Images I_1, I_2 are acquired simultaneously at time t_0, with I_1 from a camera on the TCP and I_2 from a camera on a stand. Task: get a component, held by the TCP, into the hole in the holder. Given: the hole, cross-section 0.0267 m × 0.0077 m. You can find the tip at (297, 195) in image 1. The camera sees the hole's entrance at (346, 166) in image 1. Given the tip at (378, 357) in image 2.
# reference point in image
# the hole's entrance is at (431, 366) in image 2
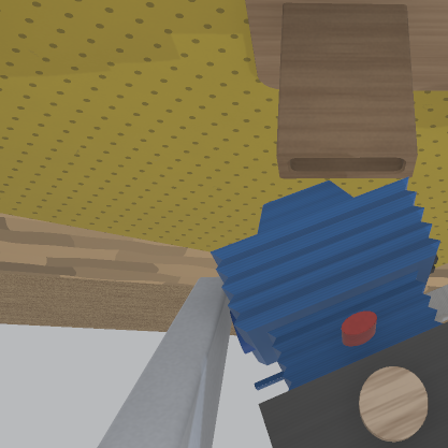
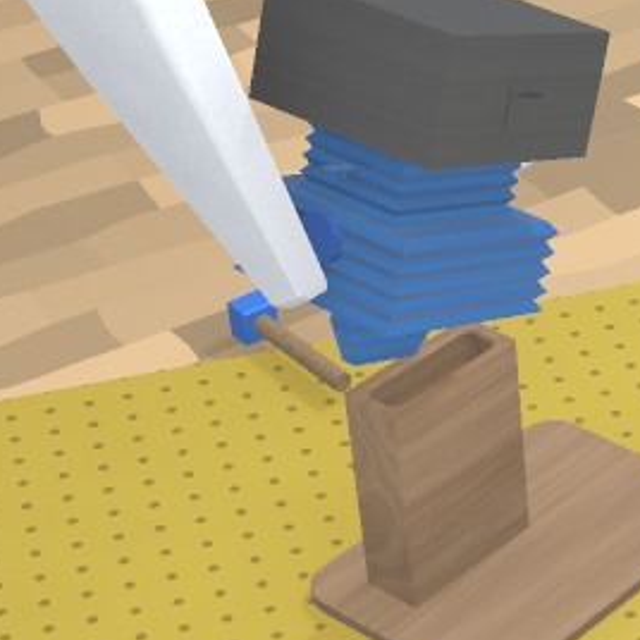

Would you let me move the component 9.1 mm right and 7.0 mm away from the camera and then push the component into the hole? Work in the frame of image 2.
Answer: No. Tilt the component's back end 15 deg left and 15 deg toward the camera, pivoting on its tip. Then make that move, and slide it straight in.
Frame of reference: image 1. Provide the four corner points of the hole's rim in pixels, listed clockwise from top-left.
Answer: (289, 158), (404, 158), (401, 173), (290, 173)
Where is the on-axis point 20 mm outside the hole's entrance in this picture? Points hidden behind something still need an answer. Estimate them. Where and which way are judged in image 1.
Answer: (348, 246)
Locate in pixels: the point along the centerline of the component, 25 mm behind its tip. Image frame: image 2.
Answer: (402, 223)
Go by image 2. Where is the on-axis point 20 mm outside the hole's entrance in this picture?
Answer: (422, 274)
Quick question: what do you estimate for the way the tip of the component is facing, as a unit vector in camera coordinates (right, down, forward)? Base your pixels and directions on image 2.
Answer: [-0.22, 0.92, 0.33]
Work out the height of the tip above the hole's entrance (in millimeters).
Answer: 7.9 mm
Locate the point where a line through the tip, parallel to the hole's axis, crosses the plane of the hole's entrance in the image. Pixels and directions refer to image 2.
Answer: (383, 393)
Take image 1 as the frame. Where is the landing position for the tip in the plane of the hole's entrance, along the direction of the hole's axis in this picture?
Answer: (298, 164)
